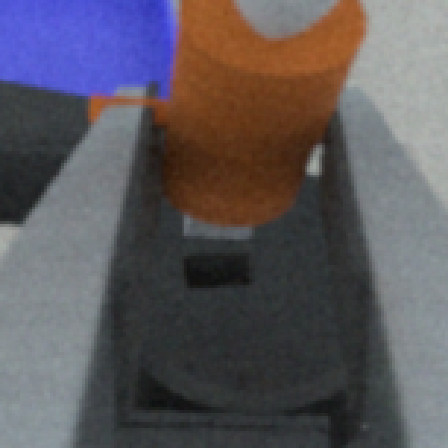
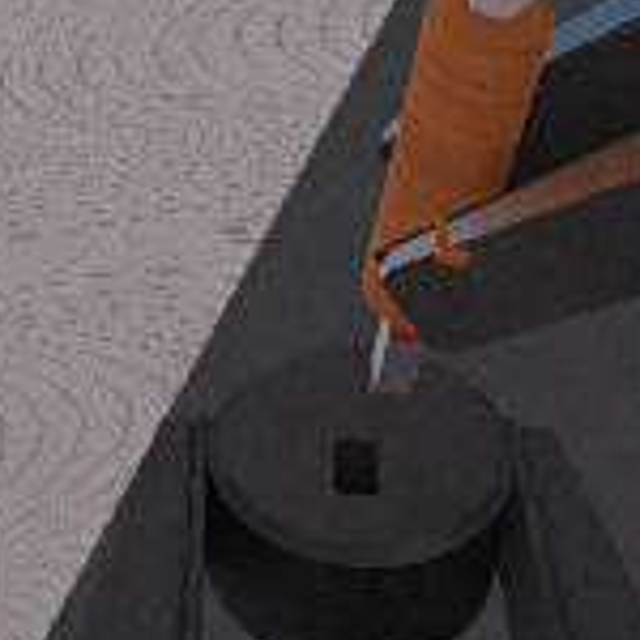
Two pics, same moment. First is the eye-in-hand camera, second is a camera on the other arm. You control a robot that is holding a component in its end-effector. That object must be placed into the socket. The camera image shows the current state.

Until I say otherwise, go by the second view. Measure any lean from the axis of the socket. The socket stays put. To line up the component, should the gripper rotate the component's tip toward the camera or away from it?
Rotate the tip 8° away from the camera.
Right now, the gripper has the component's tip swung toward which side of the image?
Left
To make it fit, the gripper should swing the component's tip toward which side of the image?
Right
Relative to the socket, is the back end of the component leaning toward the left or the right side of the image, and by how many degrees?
Toward the right side, 8 degrees
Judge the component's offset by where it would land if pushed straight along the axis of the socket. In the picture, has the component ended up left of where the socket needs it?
No
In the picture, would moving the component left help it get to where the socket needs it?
Yes
